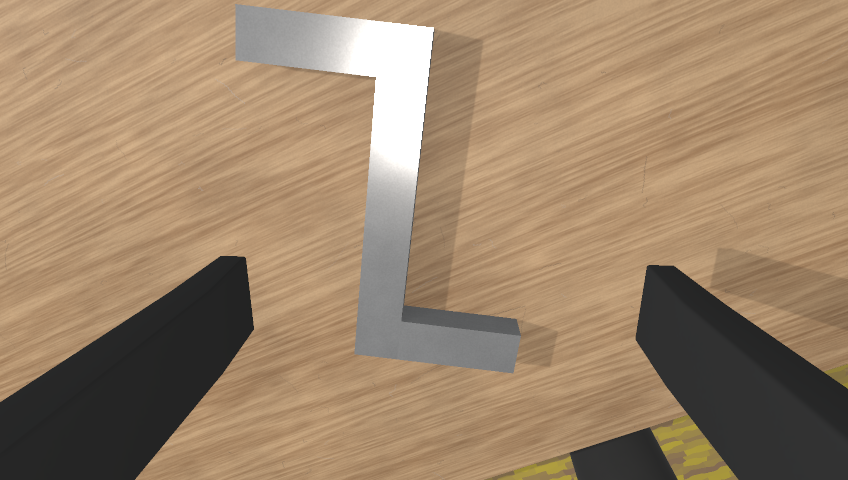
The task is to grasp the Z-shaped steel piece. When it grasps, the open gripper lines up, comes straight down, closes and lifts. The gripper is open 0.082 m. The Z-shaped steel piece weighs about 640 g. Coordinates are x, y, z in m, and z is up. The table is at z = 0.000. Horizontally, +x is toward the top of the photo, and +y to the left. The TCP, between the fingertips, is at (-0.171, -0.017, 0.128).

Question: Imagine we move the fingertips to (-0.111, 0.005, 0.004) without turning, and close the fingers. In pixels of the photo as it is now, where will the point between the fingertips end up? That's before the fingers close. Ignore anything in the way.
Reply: (391, 20)

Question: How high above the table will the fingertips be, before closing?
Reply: 0.004 m

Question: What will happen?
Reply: A finger hits the Z-shaped steel piece on the way in.

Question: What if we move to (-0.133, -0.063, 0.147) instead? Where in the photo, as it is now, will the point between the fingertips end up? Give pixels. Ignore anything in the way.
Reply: (753, 128)
